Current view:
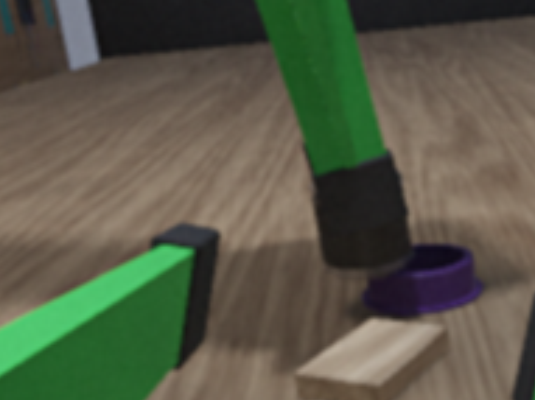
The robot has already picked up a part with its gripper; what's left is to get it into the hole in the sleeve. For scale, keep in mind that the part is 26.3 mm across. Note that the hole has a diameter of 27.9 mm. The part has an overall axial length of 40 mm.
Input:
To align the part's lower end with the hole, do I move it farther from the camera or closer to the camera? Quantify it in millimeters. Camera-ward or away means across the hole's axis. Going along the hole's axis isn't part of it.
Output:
Can't tell exactly from this view: probably between 1.0 mm closer and 12.0 mm farther. A closer look or another angle would help.
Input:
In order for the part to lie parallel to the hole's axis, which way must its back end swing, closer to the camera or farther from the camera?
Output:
Farther
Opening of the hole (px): x=419, y=258
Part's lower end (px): x=369, y=266
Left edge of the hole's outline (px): x=372, y=263
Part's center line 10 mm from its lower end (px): x=364, y=234
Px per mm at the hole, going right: 3.3
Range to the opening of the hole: 28.0 cm
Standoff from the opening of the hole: 1.0 mm
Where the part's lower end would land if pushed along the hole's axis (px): x=369, y=269
